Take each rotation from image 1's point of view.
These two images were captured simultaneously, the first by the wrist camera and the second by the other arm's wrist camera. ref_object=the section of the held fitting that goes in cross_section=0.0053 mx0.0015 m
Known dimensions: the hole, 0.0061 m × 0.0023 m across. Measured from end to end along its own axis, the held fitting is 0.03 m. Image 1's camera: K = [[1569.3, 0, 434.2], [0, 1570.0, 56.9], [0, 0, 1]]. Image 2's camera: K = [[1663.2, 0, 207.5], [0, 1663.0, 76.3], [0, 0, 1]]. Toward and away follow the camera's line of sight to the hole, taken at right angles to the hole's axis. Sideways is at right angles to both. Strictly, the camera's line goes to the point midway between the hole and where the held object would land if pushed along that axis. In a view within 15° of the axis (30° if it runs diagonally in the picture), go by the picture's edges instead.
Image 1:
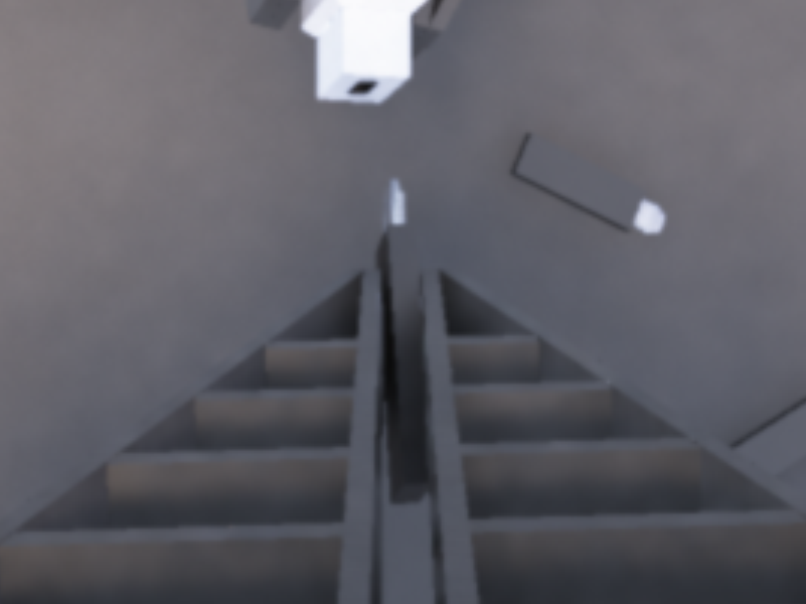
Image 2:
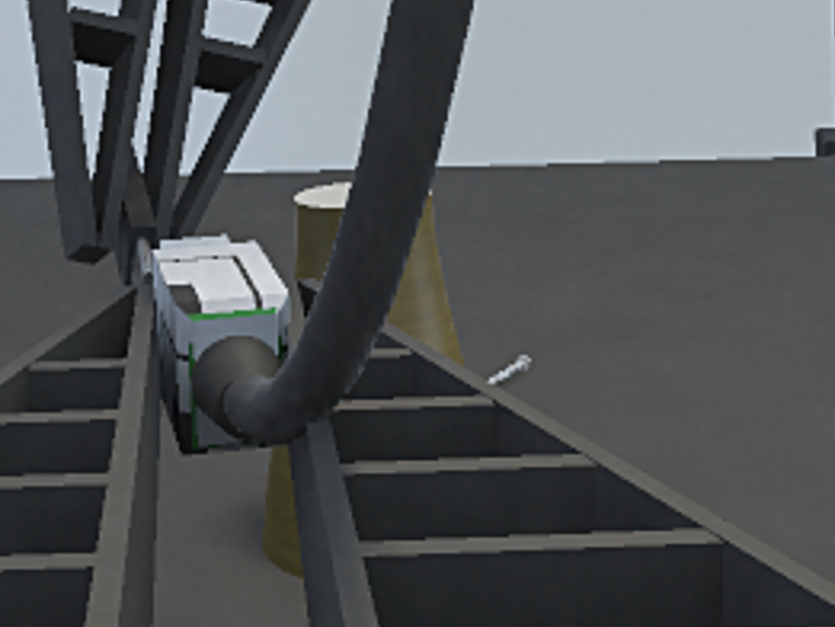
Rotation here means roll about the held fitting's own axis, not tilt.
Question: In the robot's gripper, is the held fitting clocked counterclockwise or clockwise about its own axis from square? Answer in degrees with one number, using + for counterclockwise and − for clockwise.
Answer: -9.6
